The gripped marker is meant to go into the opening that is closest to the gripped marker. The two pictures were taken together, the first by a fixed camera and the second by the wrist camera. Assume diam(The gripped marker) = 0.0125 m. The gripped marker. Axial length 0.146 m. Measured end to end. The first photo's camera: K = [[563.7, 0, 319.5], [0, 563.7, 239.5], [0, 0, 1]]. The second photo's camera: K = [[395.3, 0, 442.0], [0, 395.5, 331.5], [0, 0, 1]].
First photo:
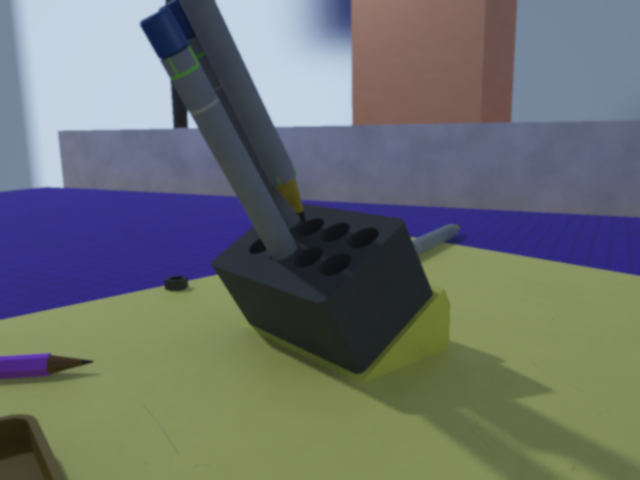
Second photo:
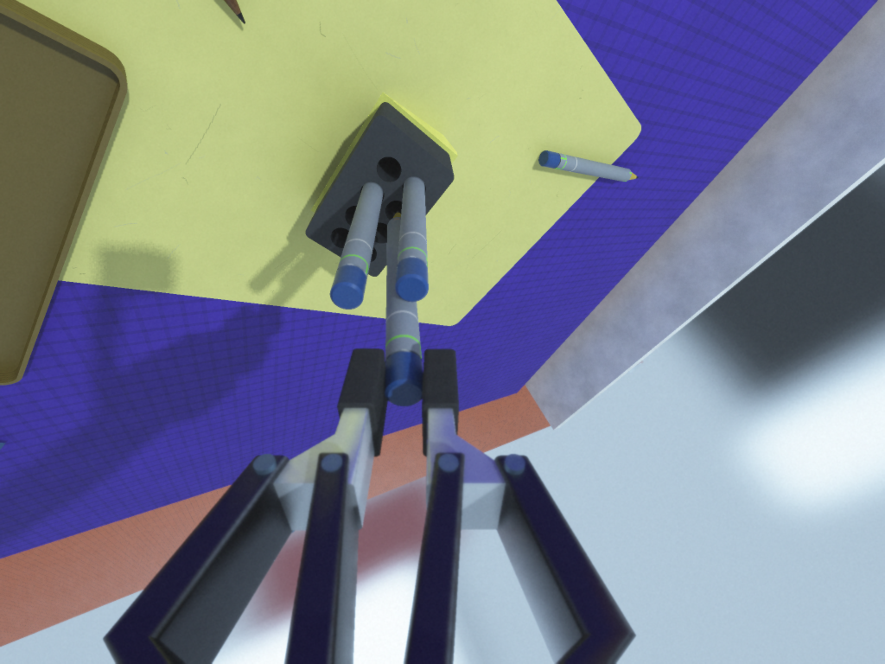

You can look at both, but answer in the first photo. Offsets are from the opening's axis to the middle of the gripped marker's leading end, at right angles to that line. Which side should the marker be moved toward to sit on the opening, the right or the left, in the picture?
right
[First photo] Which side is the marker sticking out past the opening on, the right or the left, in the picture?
left
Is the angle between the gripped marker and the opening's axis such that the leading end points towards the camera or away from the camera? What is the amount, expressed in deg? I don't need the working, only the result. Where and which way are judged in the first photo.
Towards, 3°
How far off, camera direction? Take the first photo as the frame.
1 mm too far from the camera.
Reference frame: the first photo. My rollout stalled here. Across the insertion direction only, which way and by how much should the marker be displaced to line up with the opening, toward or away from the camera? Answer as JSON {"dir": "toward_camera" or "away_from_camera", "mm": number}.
{"dir": "toward_camera", "mm": 1}
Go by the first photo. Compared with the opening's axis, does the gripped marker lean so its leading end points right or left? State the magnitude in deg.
Left, 1°
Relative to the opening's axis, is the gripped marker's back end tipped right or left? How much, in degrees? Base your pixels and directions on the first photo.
Right, 1°
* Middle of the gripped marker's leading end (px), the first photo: (304,221)
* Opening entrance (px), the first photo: (310,227)
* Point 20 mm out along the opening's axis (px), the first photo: (291,191)
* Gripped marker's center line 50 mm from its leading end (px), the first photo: (256,123)
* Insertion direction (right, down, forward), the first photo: [0.40, 0.78, 0.48]
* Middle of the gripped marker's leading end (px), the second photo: (397,211)
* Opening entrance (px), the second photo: (396,211)
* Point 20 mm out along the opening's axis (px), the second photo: (395,225)
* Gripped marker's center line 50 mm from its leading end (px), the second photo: (399,250)
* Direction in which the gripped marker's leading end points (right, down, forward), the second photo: [-0.10, -0.63, 0.77]
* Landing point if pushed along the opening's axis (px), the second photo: (398,209)
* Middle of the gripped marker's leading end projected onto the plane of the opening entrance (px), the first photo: (307,227)
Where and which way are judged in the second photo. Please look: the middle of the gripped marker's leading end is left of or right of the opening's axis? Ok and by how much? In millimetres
Right, 1 mm
